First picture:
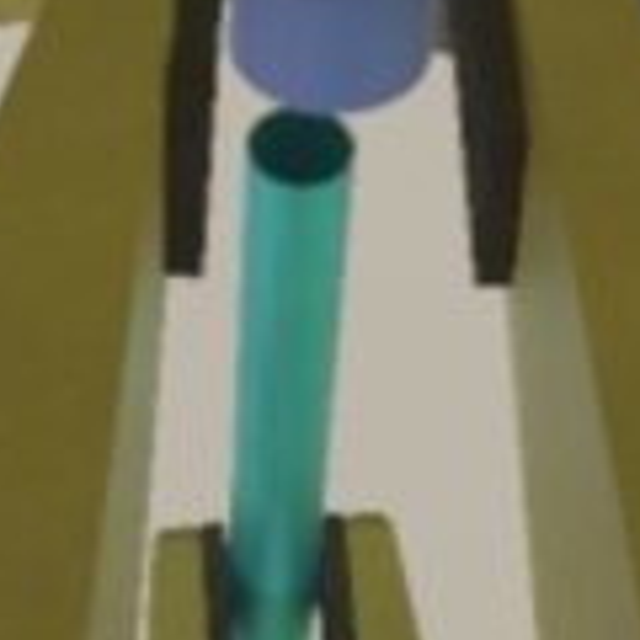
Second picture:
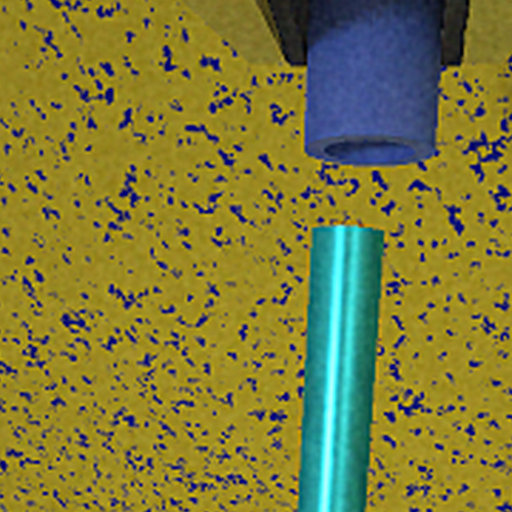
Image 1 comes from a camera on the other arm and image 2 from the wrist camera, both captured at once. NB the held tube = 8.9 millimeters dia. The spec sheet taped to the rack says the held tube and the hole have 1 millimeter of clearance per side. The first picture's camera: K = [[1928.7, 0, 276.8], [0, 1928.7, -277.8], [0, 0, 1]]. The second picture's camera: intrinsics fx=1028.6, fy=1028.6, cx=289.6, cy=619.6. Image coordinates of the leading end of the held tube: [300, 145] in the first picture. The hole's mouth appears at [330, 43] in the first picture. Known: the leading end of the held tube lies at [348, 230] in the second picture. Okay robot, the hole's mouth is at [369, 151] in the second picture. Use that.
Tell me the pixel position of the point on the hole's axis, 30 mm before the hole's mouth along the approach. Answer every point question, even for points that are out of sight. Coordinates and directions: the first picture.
[318, 310]
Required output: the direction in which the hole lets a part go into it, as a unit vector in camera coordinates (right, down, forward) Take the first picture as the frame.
[0.02, -0.85, -0.52]
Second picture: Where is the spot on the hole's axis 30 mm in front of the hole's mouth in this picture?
[357, 404]
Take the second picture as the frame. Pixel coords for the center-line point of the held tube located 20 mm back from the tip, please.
[338, 398]
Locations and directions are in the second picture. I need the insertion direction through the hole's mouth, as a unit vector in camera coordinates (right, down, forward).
[0.03, -0.98, -0.21]
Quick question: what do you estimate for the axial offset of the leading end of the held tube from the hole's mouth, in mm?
9.3
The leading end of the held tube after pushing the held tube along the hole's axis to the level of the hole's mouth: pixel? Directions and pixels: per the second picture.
[351, 148]
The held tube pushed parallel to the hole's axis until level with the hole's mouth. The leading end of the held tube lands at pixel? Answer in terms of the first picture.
[303, 56]
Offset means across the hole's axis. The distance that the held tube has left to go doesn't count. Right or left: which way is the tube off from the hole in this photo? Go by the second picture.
It's off to the left.
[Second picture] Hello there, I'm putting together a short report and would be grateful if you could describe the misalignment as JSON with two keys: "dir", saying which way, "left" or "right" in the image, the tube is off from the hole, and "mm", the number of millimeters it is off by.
{"dir": "left", "mm": 2.1}
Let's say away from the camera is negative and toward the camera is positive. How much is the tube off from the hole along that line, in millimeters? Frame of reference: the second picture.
+1.4 mm
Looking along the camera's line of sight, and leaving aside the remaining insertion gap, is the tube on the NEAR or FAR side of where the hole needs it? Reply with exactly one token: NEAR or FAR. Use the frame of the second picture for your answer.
NEAR
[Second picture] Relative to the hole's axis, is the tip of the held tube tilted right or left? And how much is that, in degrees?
1° right
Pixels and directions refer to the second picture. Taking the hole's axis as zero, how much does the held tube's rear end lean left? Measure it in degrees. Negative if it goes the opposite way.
1
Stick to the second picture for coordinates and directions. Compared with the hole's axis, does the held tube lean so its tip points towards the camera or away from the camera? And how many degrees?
3° towards
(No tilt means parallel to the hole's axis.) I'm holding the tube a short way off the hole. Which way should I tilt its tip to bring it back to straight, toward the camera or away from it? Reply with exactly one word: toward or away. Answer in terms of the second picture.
away
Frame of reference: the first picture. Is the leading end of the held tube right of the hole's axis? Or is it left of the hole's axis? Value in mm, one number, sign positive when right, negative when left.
-2.0
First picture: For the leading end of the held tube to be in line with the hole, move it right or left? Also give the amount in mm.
2.0 mm right
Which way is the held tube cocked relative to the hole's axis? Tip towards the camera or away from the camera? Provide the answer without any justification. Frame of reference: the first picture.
towards
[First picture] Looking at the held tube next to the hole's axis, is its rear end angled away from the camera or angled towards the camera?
away
